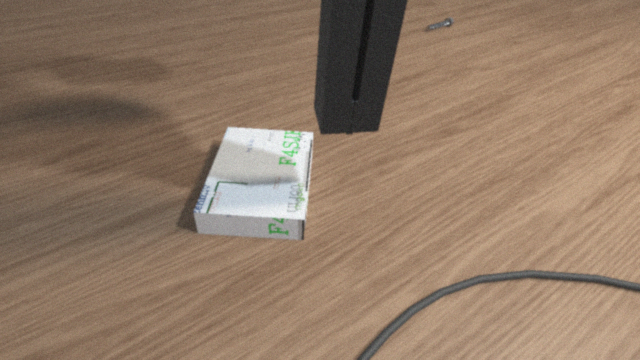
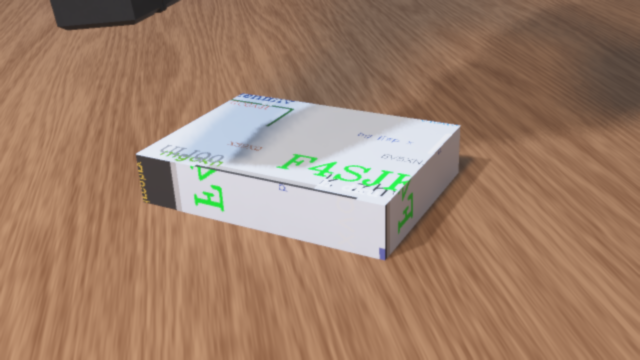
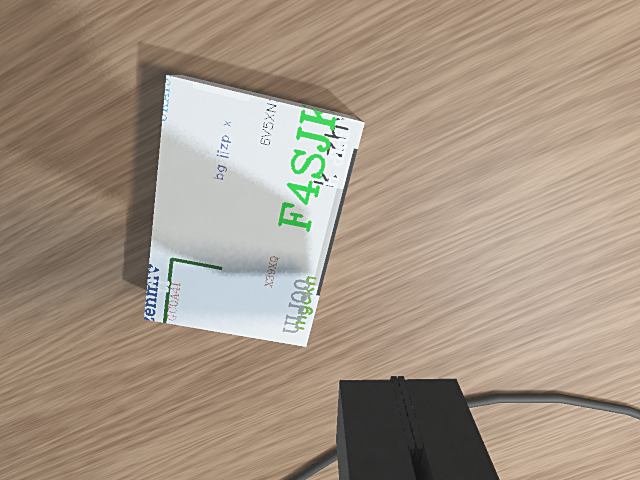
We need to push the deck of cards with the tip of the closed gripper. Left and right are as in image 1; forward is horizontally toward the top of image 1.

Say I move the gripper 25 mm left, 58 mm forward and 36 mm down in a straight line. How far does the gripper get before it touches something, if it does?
All the way
